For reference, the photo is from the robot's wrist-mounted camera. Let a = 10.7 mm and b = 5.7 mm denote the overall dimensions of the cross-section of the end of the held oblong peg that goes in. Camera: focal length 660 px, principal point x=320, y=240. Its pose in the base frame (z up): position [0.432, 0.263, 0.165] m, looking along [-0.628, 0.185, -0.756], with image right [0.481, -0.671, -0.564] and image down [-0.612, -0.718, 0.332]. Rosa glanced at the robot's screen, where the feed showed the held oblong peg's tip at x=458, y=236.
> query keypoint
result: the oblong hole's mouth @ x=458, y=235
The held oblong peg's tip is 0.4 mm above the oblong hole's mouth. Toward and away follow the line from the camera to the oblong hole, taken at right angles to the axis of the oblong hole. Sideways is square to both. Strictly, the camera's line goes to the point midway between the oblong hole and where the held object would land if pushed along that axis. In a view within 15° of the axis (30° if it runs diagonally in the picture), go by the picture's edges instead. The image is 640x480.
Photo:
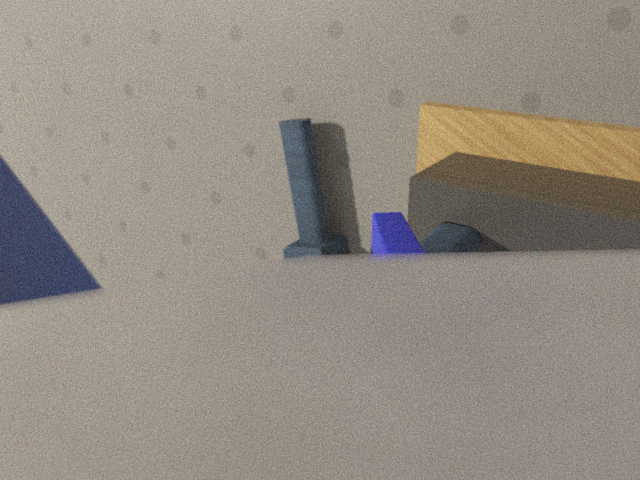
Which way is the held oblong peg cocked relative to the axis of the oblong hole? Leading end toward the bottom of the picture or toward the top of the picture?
Up

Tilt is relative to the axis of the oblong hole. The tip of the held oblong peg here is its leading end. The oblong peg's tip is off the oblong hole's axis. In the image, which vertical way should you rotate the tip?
Down
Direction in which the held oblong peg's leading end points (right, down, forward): [0.53, -0.35, 0.77]

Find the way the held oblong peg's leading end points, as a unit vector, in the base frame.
[-0.02, 0.04, -1.00]

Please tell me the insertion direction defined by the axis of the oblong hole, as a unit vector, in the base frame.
[0.00, 0.00, -1.00]
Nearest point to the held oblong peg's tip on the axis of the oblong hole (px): x=458, y=236
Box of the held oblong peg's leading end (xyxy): [436, 223, 480, 250]
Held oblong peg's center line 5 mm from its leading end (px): x=449, y=244
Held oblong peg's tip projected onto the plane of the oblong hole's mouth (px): x=458, y=236
